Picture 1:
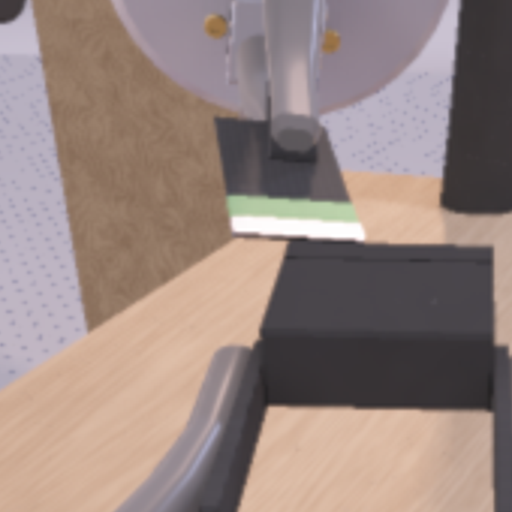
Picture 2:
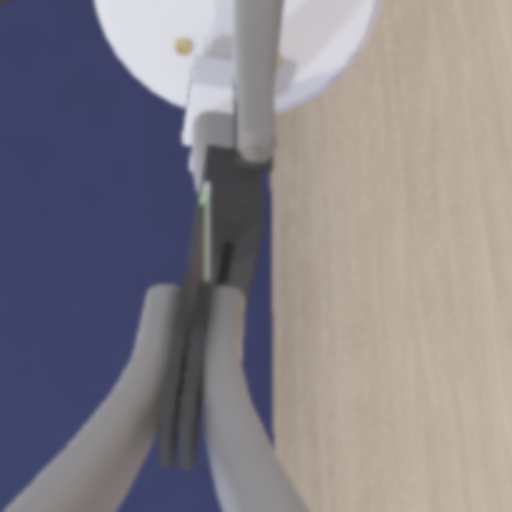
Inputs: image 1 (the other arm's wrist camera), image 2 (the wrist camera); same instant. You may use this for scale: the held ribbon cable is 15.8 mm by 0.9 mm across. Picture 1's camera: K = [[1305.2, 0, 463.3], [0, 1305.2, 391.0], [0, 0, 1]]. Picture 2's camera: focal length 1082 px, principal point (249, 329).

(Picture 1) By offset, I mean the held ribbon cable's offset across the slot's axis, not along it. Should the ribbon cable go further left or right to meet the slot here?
right
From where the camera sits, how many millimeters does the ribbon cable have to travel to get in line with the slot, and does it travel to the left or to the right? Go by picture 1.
12 mm, to the right
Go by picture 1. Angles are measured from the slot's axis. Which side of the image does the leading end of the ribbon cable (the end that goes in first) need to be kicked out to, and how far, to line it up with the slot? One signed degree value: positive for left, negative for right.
14°
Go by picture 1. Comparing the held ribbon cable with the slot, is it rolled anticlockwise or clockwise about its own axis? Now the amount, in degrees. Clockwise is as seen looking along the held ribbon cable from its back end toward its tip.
9° anticlockwise
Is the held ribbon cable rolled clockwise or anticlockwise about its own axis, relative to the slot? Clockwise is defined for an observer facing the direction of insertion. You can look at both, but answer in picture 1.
Anticlockwise
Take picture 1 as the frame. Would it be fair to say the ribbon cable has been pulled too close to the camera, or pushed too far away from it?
pulled
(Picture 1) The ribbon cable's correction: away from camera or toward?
Away from the camera.
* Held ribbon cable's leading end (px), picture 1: (299, 238)
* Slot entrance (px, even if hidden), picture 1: (391, 278)
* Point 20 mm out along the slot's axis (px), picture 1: (400, 216)
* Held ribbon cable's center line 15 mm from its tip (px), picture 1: (286, 186)
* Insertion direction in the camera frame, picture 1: [-0.01, 0.49, -0.87]
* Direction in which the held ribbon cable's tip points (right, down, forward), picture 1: [0.22, 0.54, -0.81]
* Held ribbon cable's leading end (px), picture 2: (206, 232)
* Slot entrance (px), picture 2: (222, 287)
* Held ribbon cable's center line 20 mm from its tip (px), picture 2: (198, 282)
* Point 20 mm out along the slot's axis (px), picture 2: (220, 368)
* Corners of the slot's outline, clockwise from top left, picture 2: (224, 243), (235, 244), (219, 328), (208, 327)
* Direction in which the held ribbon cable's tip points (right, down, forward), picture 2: [0.02, -0.41, 0.91]
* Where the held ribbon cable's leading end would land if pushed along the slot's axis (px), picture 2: (207, 225)
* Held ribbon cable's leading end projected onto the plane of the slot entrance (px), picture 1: (297, 245)
